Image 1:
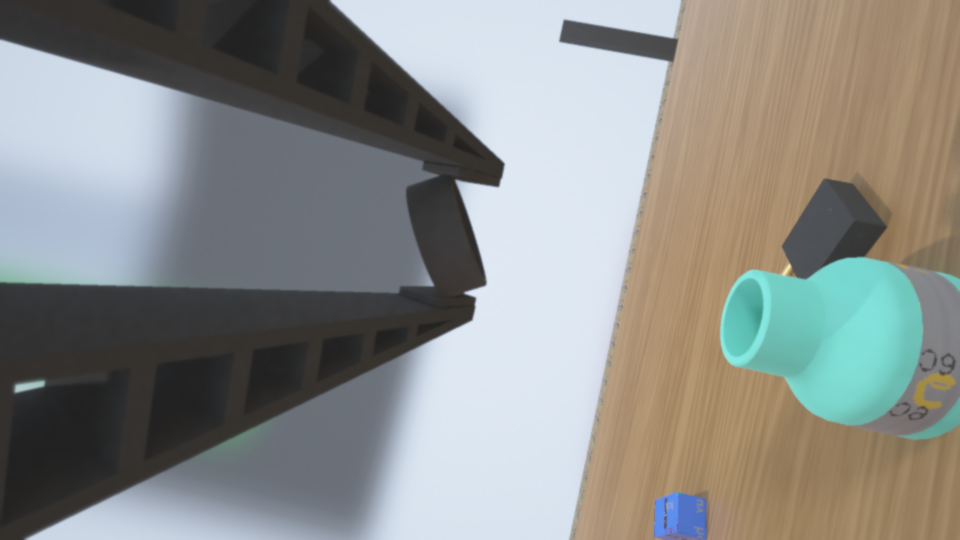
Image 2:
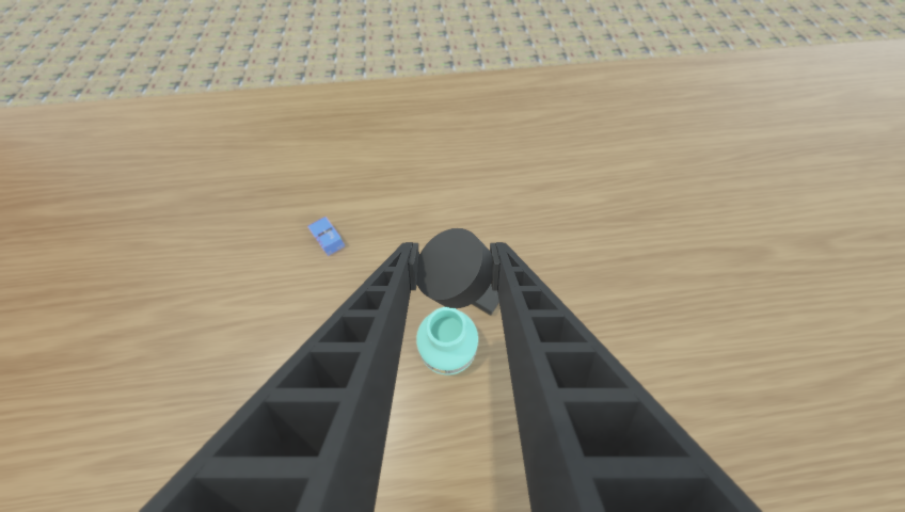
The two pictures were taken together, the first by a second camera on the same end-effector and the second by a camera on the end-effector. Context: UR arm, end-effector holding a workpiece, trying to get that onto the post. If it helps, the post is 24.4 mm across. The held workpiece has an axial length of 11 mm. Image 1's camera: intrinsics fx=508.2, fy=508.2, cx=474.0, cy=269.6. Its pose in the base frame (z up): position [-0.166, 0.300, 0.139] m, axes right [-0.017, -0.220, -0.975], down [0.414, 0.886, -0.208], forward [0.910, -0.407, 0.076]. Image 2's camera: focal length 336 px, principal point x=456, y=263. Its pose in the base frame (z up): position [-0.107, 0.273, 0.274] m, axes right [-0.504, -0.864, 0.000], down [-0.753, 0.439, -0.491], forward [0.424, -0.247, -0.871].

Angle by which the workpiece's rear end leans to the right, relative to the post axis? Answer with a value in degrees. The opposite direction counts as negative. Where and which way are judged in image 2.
-29
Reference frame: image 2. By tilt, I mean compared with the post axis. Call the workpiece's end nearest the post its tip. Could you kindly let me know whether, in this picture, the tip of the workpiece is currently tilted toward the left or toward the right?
The tip is tilted toward the right.
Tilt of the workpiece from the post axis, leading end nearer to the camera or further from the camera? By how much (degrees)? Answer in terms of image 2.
Further, 1°
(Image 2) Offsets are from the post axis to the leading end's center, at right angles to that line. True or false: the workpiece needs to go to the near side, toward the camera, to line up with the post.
False
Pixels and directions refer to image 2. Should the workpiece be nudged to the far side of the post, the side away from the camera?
Yes
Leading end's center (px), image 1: x=469, y=229
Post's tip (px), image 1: x=741, y=317
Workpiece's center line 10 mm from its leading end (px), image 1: x=431, y=241
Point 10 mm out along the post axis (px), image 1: x=701, y=308
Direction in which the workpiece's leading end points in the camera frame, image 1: [0.95, -0.30, -0.09]
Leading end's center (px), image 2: x=460, y=273
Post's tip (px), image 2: x=446, y=325
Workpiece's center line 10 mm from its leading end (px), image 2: x=448, y=263
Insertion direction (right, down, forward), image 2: [0.00, 0.49, 0.87]
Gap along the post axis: 70.8 mm
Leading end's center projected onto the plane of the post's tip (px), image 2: x=459, y=329
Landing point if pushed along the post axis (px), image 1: x=753, y=288
